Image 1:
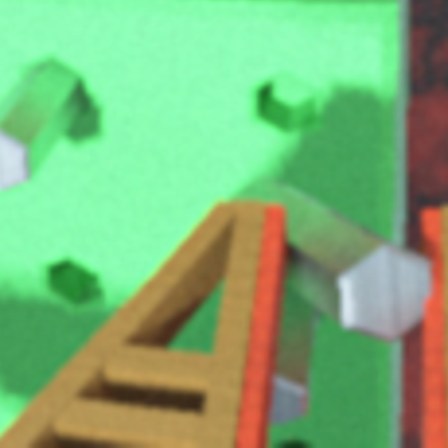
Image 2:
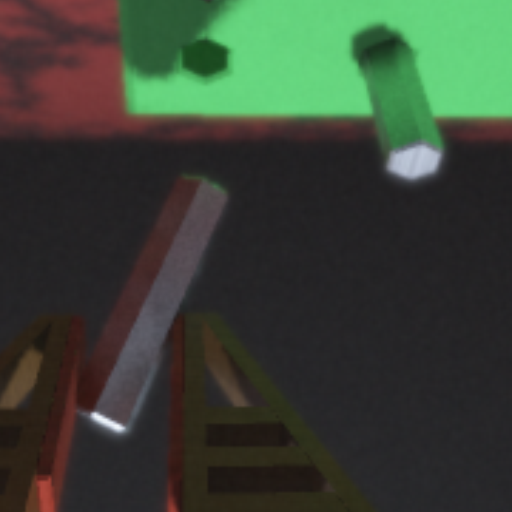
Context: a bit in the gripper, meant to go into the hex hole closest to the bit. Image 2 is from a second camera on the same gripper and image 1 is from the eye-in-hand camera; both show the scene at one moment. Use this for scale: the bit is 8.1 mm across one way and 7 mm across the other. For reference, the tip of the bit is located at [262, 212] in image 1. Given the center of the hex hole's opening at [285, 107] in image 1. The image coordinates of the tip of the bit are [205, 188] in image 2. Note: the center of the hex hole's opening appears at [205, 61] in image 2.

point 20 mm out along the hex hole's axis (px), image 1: [268, 185]
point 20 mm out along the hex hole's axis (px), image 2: [205, 155]
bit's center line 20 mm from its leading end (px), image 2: [139, 331]
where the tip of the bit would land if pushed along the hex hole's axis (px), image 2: [205, 61]
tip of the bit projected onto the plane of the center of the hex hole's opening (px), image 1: [285, 107]
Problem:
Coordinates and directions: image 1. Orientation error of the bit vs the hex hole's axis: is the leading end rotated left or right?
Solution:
left
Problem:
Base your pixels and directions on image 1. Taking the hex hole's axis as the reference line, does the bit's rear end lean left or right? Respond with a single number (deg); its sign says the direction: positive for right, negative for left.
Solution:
19
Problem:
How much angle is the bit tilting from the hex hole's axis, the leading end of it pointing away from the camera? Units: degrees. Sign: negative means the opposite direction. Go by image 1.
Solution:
22
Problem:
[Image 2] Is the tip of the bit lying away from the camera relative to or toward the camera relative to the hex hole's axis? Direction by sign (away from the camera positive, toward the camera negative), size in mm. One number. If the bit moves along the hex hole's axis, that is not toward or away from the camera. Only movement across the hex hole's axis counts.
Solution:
0
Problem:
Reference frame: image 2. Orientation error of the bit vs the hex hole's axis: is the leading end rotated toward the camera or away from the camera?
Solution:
toward
